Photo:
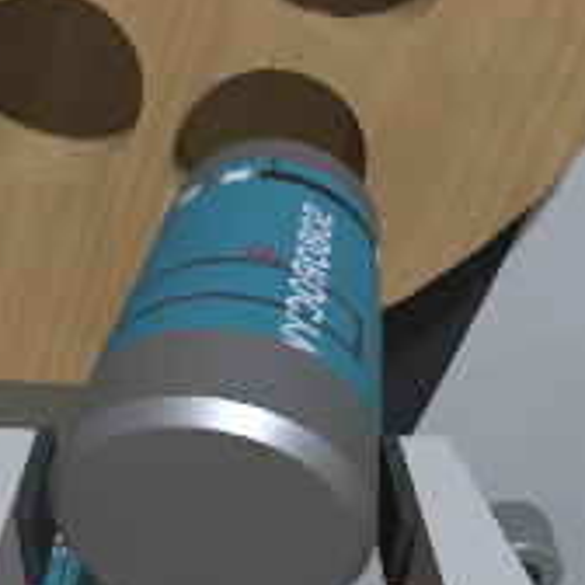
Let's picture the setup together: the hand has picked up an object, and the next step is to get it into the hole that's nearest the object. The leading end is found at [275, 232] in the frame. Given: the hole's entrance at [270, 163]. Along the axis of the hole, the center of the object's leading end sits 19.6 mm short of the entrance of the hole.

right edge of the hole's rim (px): [366, 151]
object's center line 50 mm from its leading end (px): [230, 429]
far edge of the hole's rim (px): [281, 251]
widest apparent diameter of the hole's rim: 194 px
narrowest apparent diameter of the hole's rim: 182 px
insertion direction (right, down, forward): [-0.02, -0.32, 0.95]
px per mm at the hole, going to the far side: 5.1
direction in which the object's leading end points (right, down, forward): [0.13, -0.39, 0.91]
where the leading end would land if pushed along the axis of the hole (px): [270, 190]
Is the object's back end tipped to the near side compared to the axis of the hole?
no
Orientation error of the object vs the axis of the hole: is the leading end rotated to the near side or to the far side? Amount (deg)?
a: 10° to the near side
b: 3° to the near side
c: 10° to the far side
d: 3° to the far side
b
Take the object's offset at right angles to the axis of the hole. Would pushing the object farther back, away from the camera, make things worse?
Yes
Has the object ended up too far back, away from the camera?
Yes
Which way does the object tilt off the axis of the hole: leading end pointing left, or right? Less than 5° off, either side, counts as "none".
right
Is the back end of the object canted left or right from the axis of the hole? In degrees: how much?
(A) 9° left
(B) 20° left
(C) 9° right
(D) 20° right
A
